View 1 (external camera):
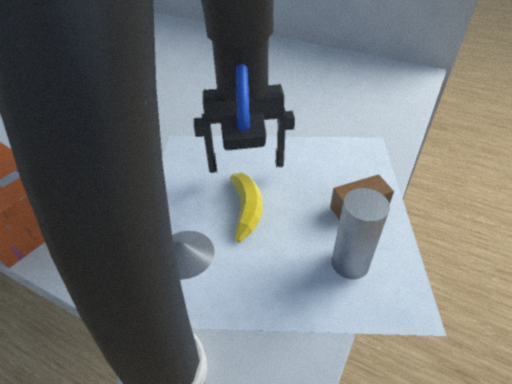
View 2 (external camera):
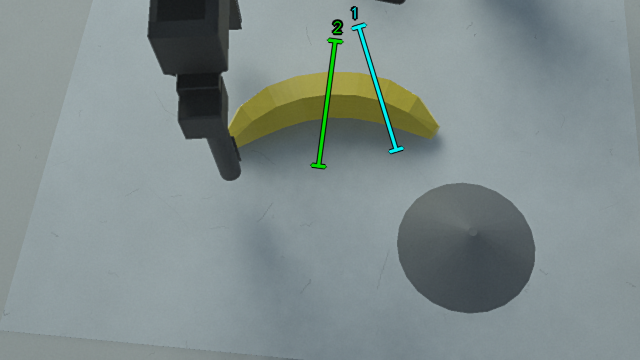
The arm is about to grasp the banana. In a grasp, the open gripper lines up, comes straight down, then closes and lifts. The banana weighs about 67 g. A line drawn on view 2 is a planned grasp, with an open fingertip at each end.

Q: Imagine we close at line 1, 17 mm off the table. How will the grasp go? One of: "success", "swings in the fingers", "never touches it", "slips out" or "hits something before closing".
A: slips out
